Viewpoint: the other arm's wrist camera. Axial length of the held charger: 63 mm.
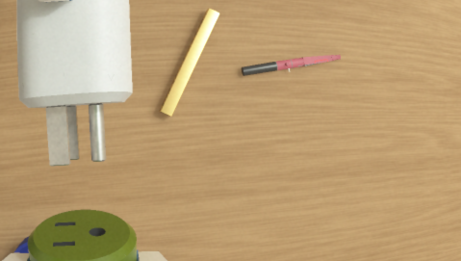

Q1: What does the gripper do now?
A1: Swing the held charger's back end 13 degrees toward the camera, pivoting on its tip. Twist it 12 degrees counterclockwise, as seen from its back end. Move the held charger 0.18 cm left and 0.48 cm toward the camera. Then guide it straight in.
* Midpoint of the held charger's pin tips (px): (80, 161)
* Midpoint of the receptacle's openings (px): (79, 232)
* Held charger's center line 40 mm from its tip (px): (74, 36)
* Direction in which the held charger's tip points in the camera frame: [0.04, 0.98, 0.19]
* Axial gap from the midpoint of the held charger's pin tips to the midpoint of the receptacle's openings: 2.33 cm
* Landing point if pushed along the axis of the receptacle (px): (84, 225)
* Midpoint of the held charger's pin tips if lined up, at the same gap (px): (75, 167)
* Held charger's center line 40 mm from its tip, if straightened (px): (77, 34)
